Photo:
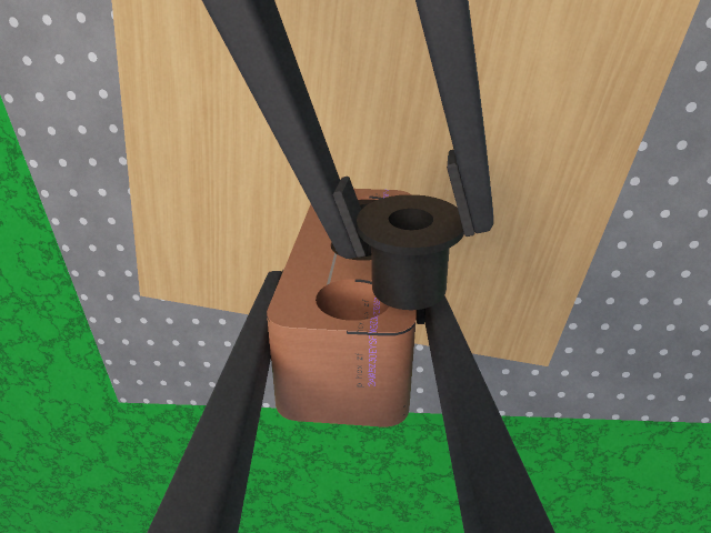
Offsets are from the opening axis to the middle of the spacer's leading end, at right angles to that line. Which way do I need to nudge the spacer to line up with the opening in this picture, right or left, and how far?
Left, 14.4 mm
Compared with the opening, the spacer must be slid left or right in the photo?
Left
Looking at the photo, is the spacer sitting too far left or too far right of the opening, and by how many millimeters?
Too far right, 14.4 mm
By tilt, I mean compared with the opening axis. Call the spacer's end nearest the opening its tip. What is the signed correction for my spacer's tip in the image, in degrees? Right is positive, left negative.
-1.9°
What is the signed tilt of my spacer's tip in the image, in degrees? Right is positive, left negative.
1.9°
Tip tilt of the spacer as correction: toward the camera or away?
As correction, the tip should be tilted 4.4° toward the camera.
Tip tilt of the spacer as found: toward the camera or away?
As found, the tip is tilted 4.4° away from the camera.
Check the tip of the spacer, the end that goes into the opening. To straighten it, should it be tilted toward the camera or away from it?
Toward the camera
